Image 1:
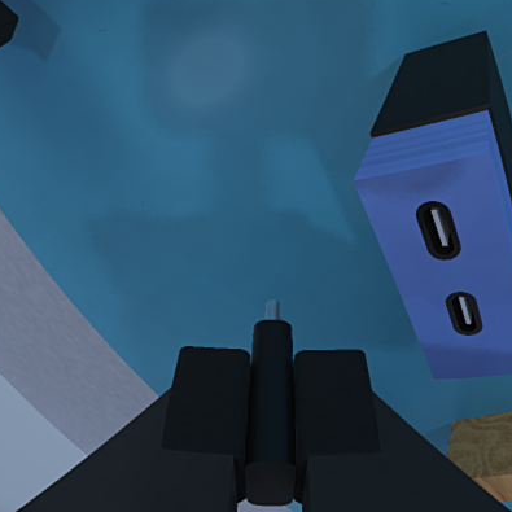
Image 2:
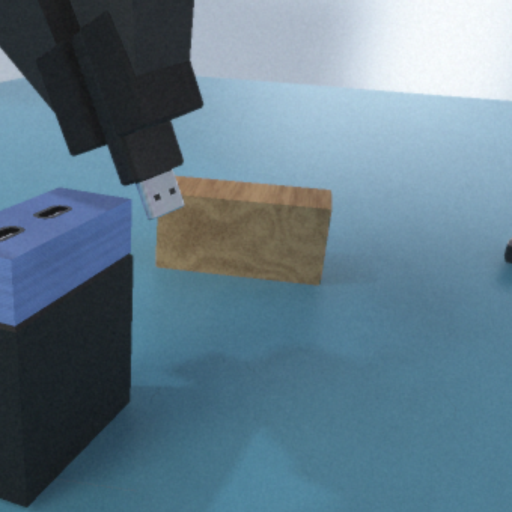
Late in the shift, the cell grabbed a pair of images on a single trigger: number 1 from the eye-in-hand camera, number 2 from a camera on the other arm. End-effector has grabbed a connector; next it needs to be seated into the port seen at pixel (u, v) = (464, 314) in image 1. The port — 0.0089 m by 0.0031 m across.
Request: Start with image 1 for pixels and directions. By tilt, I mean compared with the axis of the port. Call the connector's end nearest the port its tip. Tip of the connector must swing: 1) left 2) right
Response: 2
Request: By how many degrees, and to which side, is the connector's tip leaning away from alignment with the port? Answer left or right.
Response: 21 degrees, left
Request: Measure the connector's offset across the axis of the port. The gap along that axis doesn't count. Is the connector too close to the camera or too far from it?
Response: Too far
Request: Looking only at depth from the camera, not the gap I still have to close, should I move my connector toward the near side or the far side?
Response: Toward the near side.
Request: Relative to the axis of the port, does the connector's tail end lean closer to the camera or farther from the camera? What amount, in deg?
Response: 12 degrees closer
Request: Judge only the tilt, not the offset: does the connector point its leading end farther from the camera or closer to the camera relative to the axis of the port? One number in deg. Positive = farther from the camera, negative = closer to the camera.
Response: +12
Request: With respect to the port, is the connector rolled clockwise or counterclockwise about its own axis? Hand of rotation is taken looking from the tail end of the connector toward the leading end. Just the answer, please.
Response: clockwise
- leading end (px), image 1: [273, 317]
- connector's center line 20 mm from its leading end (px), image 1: [271, 410]
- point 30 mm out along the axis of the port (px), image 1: [431, 486]
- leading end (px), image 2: [166, 213]
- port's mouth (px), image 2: [53, 211]
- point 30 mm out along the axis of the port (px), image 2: [48, 56]
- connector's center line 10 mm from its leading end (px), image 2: [148, 158]
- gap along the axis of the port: 7 mm
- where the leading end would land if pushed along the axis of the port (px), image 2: [165, 247]
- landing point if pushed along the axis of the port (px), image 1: [287, 290]
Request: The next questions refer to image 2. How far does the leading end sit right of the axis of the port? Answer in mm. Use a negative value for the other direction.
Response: +22
